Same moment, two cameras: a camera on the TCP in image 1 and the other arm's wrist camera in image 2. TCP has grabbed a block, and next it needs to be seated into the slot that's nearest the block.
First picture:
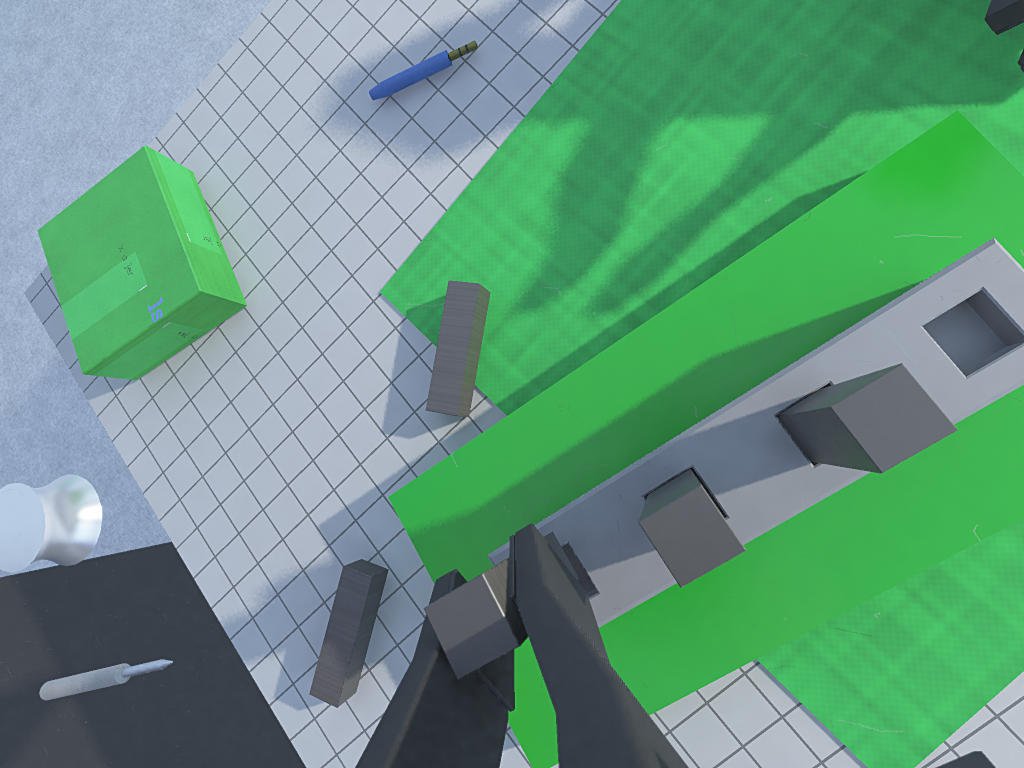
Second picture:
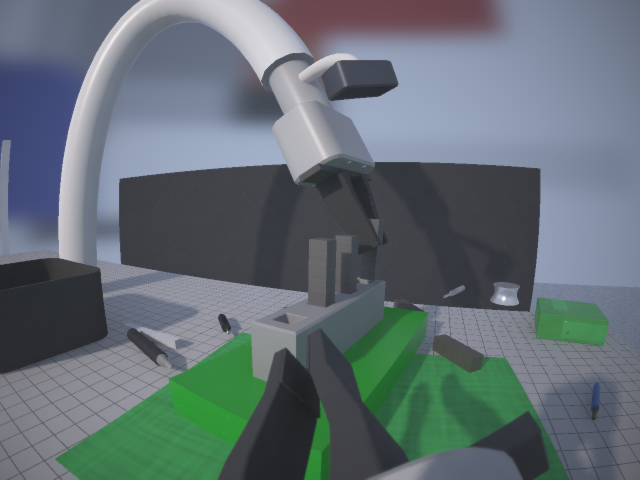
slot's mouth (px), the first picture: [559, 581]
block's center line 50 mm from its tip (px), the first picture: [480, 618]

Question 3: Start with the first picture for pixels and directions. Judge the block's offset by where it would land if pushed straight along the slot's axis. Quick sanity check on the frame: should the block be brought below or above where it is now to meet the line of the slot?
Below

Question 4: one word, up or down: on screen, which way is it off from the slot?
up
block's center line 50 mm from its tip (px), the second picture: [374, 224]
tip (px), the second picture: [369, 278]

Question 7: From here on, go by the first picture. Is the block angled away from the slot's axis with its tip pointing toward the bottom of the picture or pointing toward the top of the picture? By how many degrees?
down, 1 degree
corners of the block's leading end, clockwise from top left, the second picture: [359, 278], [365, 276], [379, 278], [374, 280]
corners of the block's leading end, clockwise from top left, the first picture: [511, 555], [552, 531], [579, 577], [536, 601]
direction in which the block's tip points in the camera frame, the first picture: [0.31, 0.11, 0.95]
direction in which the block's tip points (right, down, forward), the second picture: [-0.06, 0.99, 0.11]
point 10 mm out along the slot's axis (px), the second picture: [364, 271]
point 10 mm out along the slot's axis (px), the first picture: [552, 590]
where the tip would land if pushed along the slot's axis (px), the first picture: [547, 563]
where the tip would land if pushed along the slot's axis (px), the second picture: [369, 282]
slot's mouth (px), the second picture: [363, 281]

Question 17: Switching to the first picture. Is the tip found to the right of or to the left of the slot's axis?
left

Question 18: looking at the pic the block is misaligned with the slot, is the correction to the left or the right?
to the right
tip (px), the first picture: [544, 566]
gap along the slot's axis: 3.6 mm

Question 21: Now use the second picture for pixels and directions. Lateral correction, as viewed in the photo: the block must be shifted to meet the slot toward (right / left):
Left

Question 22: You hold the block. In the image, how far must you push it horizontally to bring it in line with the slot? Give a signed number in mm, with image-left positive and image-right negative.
+5.7 mm
